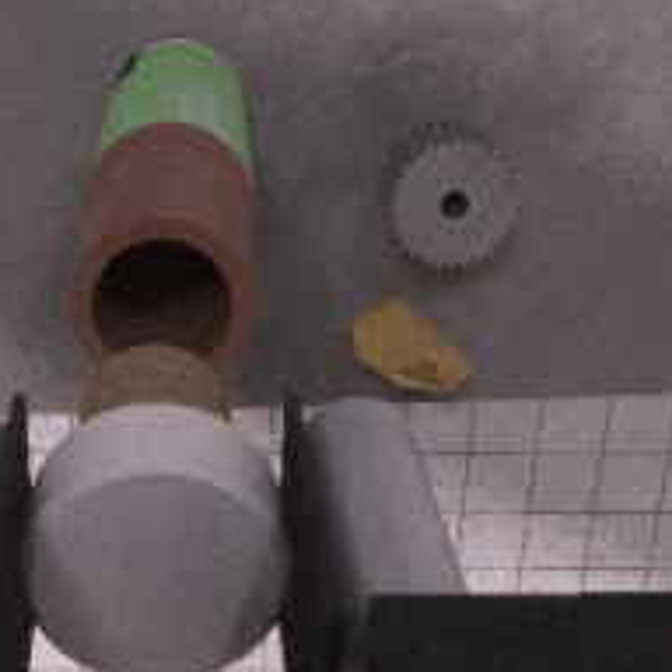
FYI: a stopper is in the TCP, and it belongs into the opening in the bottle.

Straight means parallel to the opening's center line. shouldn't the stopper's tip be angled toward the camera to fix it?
no
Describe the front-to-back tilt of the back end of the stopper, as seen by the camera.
Leaning away from the camera
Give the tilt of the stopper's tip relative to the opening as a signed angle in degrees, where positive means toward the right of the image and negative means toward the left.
-2°
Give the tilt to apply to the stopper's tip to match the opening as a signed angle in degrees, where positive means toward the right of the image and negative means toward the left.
+2°
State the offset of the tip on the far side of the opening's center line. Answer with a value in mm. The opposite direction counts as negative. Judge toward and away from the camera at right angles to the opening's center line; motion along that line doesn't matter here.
1.8
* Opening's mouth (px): (161, 307)
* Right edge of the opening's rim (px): (232, 313)
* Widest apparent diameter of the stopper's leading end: 149 px
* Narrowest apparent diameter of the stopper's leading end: 132 px
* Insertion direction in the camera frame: [0.03, -0.47, 0.88]
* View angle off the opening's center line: 20°
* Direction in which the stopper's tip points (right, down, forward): [0.00, -0.51, 0.86]
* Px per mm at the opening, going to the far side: 7.7
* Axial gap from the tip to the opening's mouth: 28.1 mm
